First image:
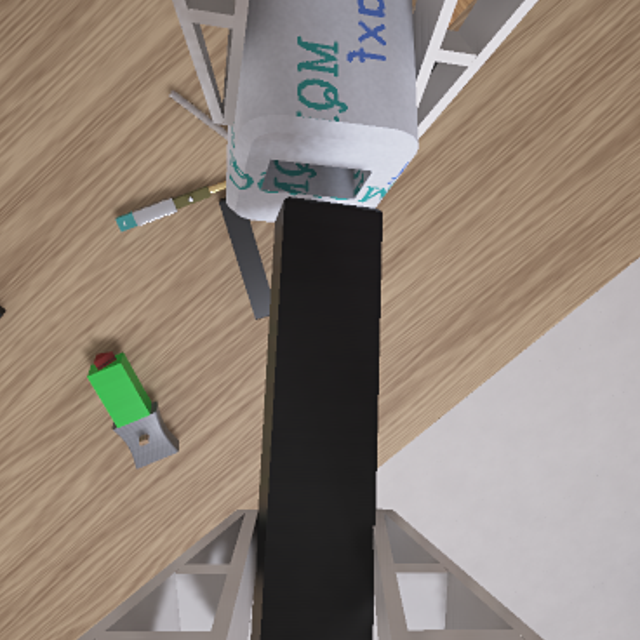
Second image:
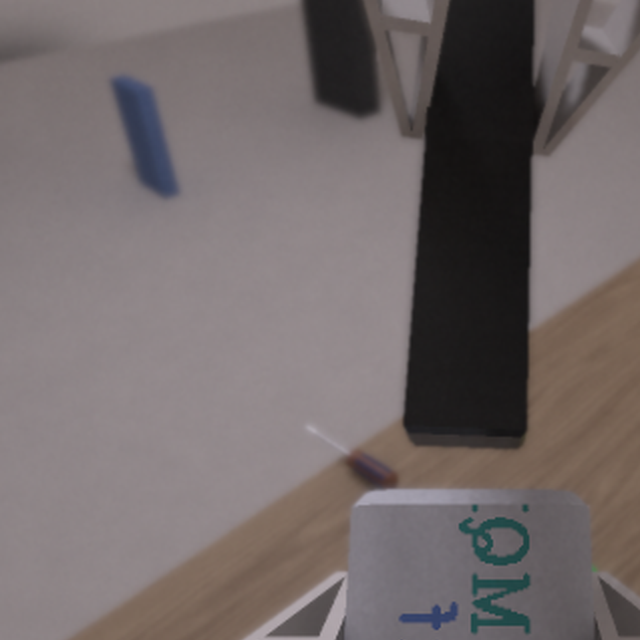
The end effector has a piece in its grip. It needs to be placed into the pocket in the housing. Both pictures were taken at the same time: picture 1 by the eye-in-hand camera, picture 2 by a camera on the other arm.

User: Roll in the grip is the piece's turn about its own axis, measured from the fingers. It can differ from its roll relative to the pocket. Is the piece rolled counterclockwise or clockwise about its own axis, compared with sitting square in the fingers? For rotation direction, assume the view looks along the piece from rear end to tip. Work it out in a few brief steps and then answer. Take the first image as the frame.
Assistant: Across its tip, its midline runs from [284, 206] to [369, 217]
Square in the fingers, that would run from [284, 210] to [370, 213]
So it's rolled about 13° clockwise
=> clockwise
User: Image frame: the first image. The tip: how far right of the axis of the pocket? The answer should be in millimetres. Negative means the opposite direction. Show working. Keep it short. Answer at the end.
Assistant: Tip at [327, 212], pocket at [315, 180]
Gap along the axis ≈ 7.0 mm
Pushed straight in, it lands at [327, 171]
Its miss has a component of 12.1 px right
Scale that way ≈ 6.14 px/mm
Offset = 12.1 / 6.14 = 2.0 mm
=> 2.0
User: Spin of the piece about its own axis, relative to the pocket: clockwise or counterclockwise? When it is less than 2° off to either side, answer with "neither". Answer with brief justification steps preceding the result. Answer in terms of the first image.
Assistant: Across its tip, its midline runs from [284, 206] to [369, 217]
Matched to the pocket, that would run from [284, 206] to [368, 217]
So it's rolled about 0°
=> neither
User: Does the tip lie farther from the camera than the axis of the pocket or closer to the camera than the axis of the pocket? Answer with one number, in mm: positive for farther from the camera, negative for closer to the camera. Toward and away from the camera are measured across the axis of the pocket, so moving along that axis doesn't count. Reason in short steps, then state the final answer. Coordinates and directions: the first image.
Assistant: The first image: tip at [327, 212], pocket at [315, 180]
The second image: tip at [465, 442], pocket at [475, 500]
Let g be the gap along the axis, d the offset away from the first image's camera, and s the offset to the right in the first image
s ≈ 2.0 mm
In the first image it looks 4.8 mm out along the axis: 0.89 g + 0.45 d = 4.8
In the second image it looks 7.3 mm out along the axis: 1.0 g - 0.09 d + 0.02 s = 7.3
Solving: g = 7.0 mm, d = -3.1 mm
=> -3.1
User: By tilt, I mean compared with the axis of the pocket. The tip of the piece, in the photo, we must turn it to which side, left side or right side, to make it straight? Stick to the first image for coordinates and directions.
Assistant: left
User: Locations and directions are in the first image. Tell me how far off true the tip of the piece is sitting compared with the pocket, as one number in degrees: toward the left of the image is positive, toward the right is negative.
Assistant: -3°
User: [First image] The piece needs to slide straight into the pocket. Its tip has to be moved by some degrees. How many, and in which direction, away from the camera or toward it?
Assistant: 2 degrees, away from the camera.
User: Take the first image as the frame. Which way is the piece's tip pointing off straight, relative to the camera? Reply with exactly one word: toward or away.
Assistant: toward
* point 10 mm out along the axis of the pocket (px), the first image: [315, 237]
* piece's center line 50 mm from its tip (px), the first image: [314, 541]
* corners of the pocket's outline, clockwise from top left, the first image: [270, 159], [372, 171], [354, 199], [260, 189]
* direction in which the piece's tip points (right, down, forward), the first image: [0.04, -0.98, 0.20]
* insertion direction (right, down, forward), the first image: [-0.01, -0.97, 0.23]
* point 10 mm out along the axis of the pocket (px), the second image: [475, 423]
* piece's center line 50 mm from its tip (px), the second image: [480, 113]
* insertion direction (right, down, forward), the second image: [0.00, 0.95, -0.30]
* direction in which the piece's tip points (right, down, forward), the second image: [-0.04, 0.94, -0.34]
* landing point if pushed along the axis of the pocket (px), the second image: [464, 497]
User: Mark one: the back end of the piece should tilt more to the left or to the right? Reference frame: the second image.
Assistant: left
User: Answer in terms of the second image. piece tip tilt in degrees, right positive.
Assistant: -2
